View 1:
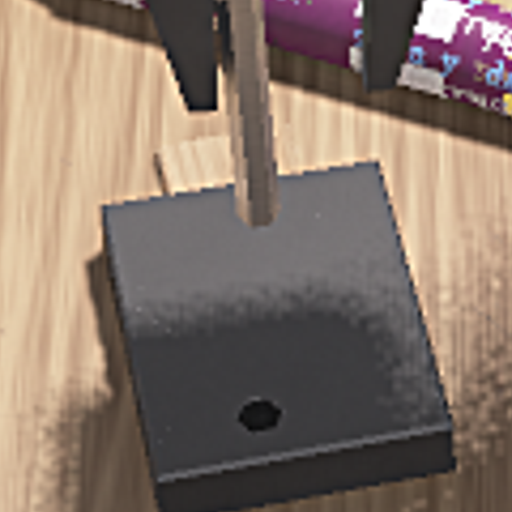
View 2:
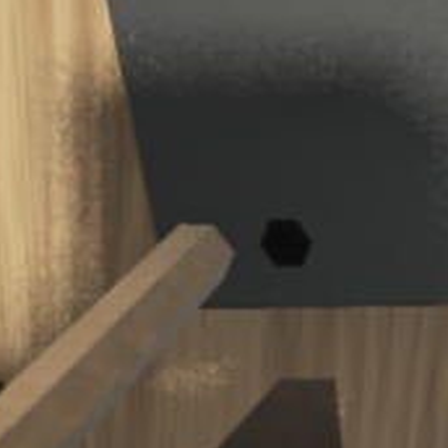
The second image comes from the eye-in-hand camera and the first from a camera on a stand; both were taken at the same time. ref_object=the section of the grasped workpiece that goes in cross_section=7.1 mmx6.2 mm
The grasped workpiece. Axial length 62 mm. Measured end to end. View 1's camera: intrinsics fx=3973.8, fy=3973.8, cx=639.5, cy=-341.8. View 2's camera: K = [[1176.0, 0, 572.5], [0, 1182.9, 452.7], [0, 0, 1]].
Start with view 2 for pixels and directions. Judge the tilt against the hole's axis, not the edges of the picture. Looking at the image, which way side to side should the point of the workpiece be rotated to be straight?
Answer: Left
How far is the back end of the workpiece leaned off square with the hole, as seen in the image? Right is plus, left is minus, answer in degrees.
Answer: -2°
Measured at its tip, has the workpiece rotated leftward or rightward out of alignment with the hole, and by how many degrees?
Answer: Rightward, 2°
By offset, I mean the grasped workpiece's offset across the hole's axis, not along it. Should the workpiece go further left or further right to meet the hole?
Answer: left
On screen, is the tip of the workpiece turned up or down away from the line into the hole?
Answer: up
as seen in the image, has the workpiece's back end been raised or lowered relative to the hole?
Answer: it's been lowered.
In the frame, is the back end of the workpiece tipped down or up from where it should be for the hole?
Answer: down
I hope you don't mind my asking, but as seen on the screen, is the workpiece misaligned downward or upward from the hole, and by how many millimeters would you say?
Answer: Upward, 10 mm
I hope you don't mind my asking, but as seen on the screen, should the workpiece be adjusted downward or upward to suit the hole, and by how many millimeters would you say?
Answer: Downward, 10 mm
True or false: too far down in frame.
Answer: False
